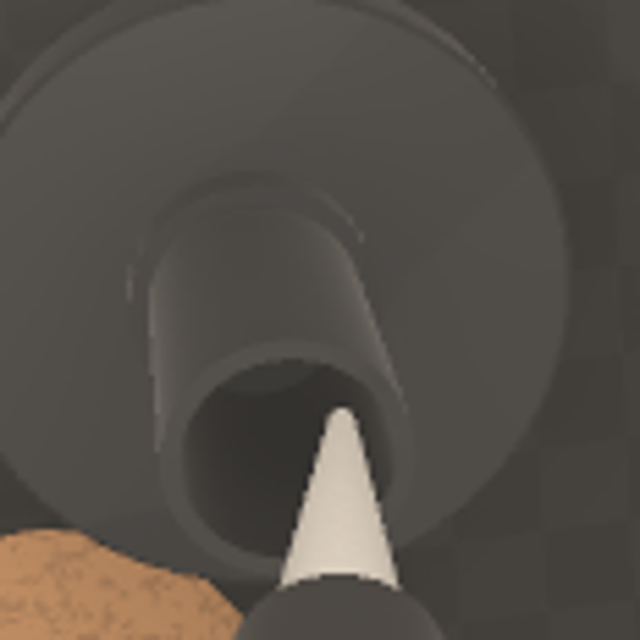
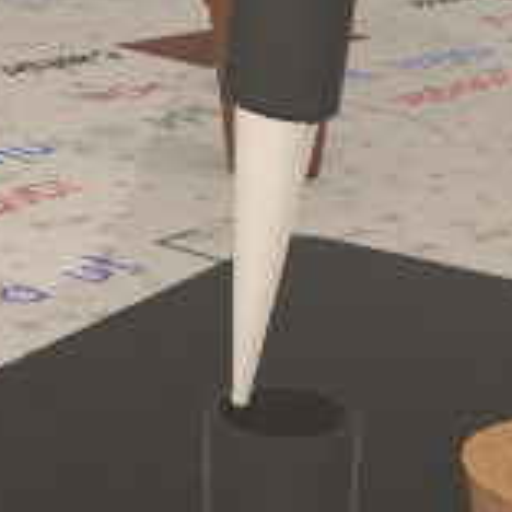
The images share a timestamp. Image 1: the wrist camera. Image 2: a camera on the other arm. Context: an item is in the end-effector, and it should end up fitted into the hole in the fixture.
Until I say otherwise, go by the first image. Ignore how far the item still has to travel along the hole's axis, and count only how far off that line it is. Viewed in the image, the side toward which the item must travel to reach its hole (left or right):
Left

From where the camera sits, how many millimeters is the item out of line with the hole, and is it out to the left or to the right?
5 mm, to the right

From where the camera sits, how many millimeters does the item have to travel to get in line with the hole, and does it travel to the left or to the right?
5 mm, to the left

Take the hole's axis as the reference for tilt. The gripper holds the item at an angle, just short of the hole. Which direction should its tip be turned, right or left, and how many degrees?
Left, 7 degrees

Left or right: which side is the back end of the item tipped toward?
Left

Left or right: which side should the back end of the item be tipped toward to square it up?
Right

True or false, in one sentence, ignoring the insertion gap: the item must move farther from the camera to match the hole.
True, it must move farther from the camera.

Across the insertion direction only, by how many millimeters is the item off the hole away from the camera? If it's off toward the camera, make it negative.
-3 mm
